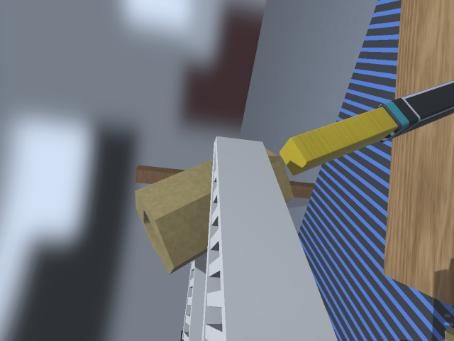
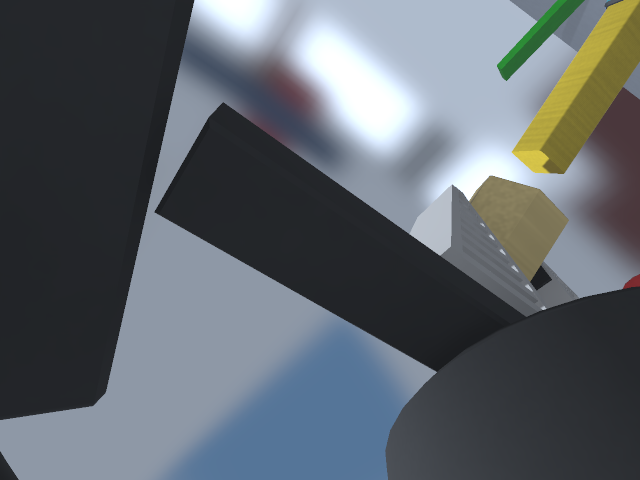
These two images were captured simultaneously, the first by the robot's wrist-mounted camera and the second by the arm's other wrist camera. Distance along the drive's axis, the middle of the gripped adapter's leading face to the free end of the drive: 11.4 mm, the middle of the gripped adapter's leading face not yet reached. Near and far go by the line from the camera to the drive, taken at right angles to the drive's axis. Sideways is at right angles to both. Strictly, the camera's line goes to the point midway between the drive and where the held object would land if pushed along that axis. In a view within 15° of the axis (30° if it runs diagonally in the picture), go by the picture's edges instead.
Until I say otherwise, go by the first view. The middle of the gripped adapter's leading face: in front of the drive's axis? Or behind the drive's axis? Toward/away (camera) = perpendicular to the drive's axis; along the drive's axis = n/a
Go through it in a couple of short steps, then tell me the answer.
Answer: The first view: leading end at [266, 176], drive at [292, 157]
The second view: leading end at [519, 203], drive at [537, 162]
Let g be the gap along the axis, d the offset away from the first view's camera, and s the offset downward in the first view
s ≈ 2.7 mm
In the first view it looks 8.8 mm out along the axis: 0.81 g + 0.58 d - 0.01 s = 8.8
In the second view it looks 1.8 mm across the axis (right is positive): 0.58 d + 0.82 s = 1.8
Solving: g = 11.4 mm, d = -0.7 mm
Answer: in front
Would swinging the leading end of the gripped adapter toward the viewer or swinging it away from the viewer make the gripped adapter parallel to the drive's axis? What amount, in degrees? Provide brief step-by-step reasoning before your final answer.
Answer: If it were straight, the gripped adapter would be seen about 61° from end-on
It's seen about 56° from end-on
Its rear end leans 61 - 56 = 5° toward the viewer, so its leading end points away from the viewer
Answer: toward, 5°
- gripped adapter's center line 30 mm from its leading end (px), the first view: [175, 222]
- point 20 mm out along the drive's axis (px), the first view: [237, 177]
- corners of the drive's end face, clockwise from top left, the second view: [510, 151], [540, 150], [565, 174], [534, 172]
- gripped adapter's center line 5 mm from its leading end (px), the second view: [508, 220]
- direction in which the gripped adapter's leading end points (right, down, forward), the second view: [0.57, -0.82, 0.08]
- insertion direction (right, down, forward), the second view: [0.55, -0.84, -0.03]
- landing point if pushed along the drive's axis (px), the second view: [546, 162]
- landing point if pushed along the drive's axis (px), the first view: [296, 164]
